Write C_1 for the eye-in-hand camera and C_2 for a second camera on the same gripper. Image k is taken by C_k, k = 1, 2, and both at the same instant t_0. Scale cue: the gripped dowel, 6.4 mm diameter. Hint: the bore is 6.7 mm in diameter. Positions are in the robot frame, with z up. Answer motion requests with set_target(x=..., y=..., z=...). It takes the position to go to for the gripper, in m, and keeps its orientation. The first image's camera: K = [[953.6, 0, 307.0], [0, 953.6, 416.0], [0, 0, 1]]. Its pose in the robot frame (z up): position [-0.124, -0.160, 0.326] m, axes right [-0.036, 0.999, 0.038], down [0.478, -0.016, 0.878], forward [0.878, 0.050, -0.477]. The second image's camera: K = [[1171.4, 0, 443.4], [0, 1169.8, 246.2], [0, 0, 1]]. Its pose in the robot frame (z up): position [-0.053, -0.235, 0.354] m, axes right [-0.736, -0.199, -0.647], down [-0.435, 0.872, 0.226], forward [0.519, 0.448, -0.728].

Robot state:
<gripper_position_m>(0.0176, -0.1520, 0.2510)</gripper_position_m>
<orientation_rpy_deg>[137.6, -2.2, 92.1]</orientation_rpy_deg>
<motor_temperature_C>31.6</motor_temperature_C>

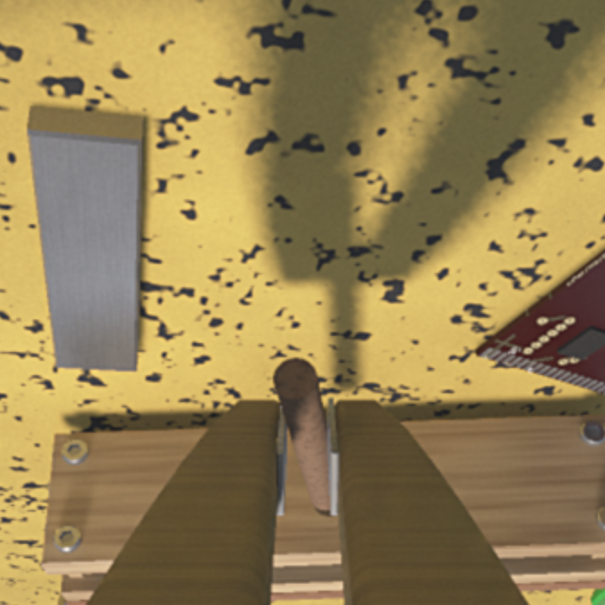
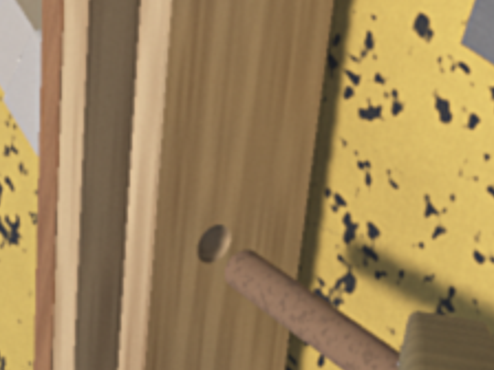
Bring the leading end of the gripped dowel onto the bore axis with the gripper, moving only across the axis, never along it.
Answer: set_target(x=0.0176, y=-0.1510, z=0.2482)
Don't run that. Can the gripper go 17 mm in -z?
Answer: set_target(x=0.0176, y=-0.1520, z=0.2340)
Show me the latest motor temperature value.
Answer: 31.6 C
